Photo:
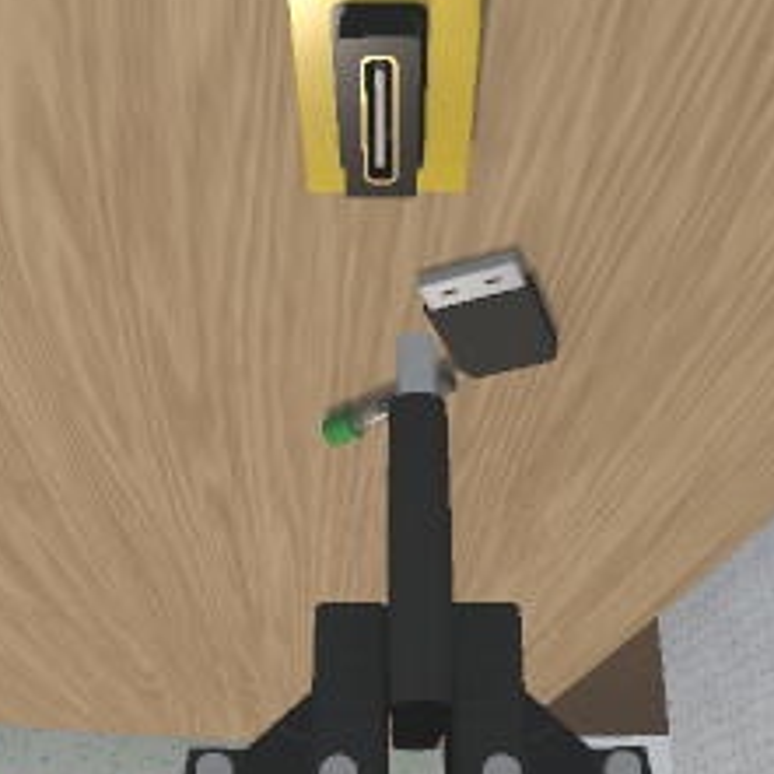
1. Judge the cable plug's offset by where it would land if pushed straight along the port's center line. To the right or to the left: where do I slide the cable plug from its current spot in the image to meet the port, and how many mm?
To the left, 6 mm
